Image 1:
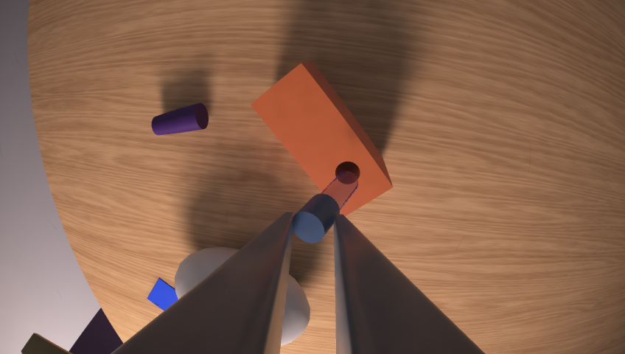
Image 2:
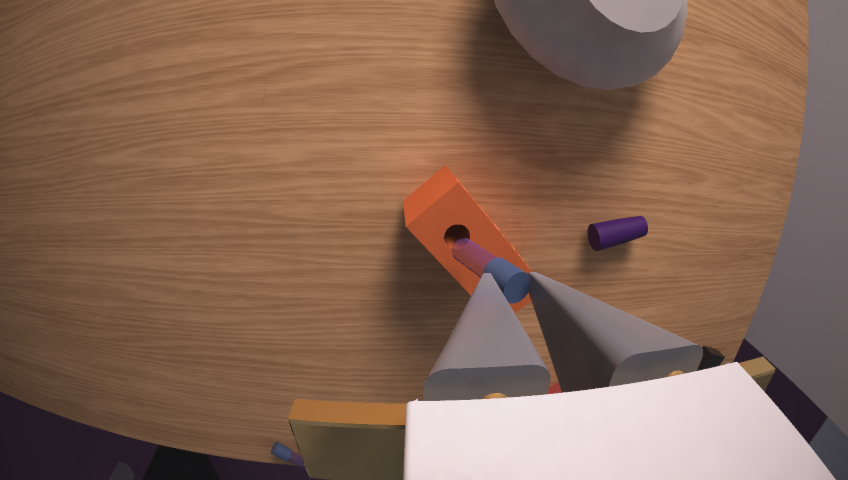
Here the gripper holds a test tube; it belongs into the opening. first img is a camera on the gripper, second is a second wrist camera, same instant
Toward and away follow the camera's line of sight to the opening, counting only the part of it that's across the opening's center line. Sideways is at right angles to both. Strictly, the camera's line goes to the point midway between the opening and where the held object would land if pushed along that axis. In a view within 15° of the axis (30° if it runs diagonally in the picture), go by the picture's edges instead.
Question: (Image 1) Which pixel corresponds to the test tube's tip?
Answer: (348, 180)
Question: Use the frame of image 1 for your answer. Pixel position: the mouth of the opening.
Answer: (347, 173)
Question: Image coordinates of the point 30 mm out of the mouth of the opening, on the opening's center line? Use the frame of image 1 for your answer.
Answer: (348, 207)
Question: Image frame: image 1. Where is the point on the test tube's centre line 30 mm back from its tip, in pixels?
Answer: (317, 216)
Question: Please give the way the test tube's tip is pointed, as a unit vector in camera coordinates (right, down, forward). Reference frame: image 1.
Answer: [0.42, -0.37, 0.83]
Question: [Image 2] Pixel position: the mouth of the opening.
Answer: (457, 236)
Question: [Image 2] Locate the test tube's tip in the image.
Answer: (461, 248)
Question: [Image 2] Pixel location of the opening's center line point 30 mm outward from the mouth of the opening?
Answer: (470, 267)
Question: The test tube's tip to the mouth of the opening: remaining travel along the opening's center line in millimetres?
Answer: 10.5 mm
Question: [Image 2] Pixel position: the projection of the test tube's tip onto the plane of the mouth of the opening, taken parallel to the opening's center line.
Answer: (456, 239)
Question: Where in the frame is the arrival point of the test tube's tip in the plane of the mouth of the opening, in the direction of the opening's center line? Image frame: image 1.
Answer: (348, 170)
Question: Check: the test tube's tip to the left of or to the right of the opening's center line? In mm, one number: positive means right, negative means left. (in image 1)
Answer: 0.2
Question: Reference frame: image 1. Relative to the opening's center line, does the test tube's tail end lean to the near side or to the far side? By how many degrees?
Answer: Near side, 2°
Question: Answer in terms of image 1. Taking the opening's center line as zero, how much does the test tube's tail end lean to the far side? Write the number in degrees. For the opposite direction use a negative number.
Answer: -2
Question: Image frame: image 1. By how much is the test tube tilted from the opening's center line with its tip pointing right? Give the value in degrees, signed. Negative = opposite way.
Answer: 20
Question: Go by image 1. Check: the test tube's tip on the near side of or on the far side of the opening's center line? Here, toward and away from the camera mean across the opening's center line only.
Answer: Near side
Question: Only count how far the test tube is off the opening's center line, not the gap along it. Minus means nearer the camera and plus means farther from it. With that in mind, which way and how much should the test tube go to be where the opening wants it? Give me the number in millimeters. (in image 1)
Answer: +1.1 mm
